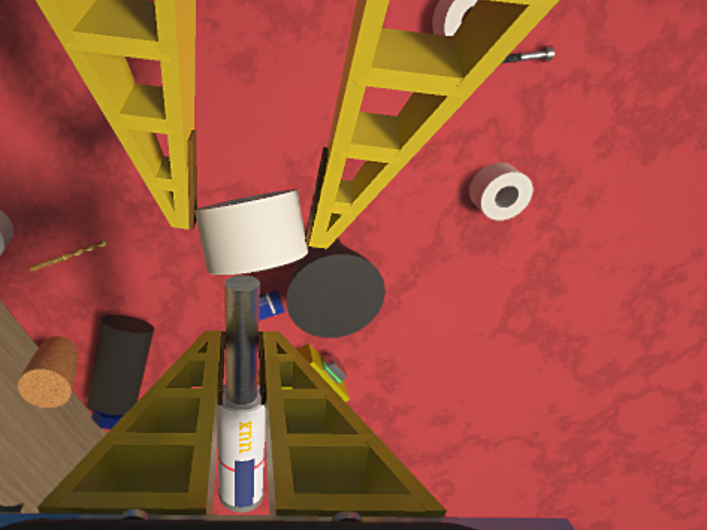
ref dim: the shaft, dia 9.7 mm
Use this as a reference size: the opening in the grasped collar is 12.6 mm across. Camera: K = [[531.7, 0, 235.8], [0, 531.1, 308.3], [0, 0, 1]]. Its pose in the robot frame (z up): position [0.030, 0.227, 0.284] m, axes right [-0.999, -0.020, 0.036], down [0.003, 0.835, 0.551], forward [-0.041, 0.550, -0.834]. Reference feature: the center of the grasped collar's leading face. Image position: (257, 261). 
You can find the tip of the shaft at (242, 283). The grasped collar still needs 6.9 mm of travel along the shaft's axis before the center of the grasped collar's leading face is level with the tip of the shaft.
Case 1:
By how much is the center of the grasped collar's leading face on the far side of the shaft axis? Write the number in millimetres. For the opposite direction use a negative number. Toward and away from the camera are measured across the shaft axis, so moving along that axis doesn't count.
-0.9
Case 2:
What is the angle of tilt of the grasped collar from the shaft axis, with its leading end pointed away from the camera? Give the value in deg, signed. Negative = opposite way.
-16
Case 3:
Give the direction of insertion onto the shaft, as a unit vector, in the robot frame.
[-0.02, 1.00, 0.05]
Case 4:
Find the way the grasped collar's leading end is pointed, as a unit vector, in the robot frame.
[-0.20, 0.92, 0.33]
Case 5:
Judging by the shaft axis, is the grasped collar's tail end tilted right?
No
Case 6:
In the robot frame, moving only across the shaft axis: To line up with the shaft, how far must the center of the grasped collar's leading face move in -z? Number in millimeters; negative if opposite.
1.2
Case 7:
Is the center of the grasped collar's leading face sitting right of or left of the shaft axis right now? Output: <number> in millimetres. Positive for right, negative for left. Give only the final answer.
4.0
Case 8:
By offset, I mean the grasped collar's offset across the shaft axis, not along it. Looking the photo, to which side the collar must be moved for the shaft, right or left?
Left
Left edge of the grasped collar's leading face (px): (207, 271)
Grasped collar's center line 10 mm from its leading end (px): (250, 224)
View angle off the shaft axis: 62°
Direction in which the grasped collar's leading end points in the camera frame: [0.19, 0.95, 0.24]
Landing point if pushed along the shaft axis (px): (256, 284)
